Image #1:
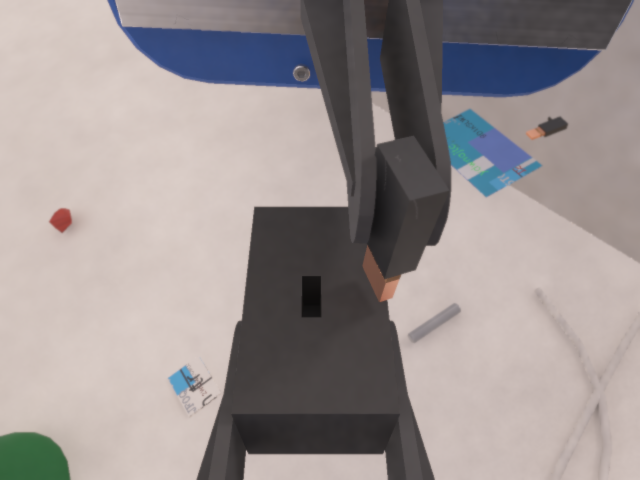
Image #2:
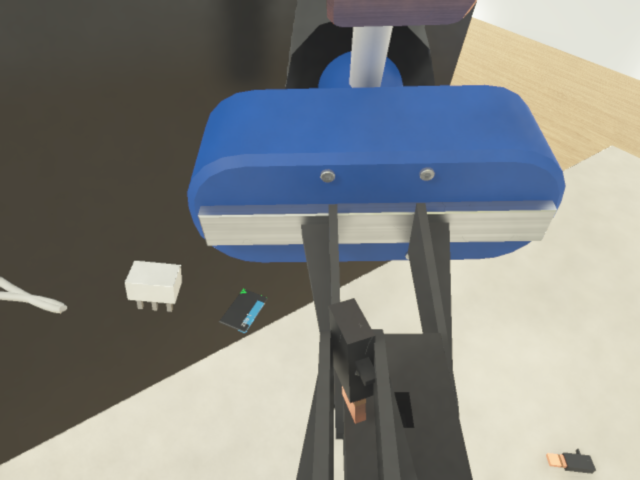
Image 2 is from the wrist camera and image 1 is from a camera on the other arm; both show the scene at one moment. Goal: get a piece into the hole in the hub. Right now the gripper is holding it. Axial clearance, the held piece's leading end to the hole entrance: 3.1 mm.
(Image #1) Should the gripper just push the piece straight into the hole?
Not yet. Swing the piece's tail end 3° to the left and 4° away from the viewer, pivoting on its tip. Twist it 19° clockwise, as seen from its tail end. Move the piece 12 mm to the left and 2 mm toward the viewer. Then slide it straight in.

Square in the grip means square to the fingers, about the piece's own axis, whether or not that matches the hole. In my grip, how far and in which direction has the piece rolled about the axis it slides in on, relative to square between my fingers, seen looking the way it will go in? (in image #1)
21° counterclockwise

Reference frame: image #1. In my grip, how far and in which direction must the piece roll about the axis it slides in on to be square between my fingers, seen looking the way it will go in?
21° clockwise
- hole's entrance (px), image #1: x=311, y=296
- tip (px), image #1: x=376, y=282
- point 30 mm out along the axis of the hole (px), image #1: x=310, y=185
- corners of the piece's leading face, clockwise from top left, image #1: x=362, y=267, x=374, y=264, x=391, y=298, x=379, y=302
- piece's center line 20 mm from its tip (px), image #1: x=396, y=218
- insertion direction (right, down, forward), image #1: [0.00, 0.62, 0.78]
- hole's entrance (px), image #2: x=404, y=409
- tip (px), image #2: x=353, y=407
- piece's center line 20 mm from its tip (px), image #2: x=352, y=356
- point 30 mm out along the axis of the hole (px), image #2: x=419, y=337
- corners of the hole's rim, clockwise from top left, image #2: x=394, y=391, x=409, y=391, x=414, y=428, x=398, y=428
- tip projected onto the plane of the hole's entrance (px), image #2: x=353, y=413
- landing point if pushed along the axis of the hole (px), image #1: x=375, y=291
